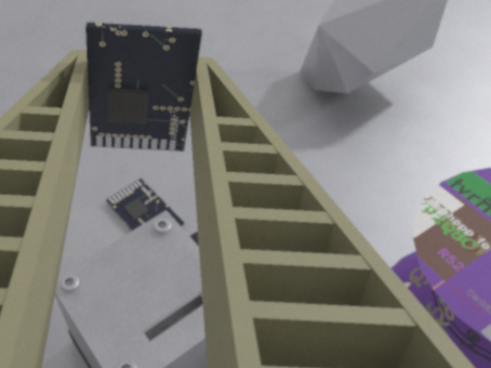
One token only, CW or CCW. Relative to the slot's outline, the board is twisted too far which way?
CW

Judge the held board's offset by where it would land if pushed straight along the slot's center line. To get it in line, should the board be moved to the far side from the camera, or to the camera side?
To the far side from the camera, 1 mm.

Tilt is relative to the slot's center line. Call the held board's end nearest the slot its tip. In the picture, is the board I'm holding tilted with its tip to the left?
Yes

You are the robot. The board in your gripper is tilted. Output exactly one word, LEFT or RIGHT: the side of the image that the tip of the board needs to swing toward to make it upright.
RIGHT

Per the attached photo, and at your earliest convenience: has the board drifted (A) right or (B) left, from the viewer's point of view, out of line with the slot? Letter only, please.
B

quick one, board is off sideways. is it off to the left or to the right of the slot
to the left

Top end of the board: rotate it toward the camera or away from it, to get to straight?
Away

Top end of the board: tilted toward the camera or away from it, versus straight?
Toward

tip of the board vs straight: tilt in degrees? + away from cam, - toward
+6°
